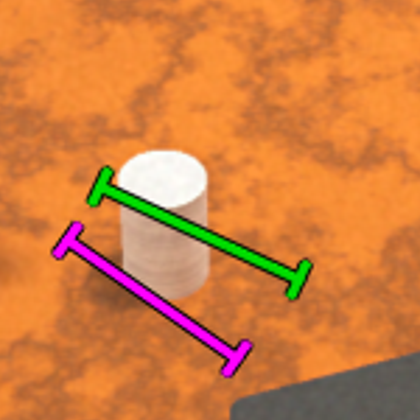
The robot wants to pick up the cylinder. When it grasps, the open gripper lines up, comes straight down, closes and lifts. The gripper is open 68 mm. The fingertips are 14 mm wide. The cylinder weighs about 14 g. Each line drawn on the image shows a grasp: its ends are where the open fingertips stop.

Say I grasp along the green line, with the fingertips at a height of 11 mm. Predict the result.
It's held firmly, and lifts cleanly.
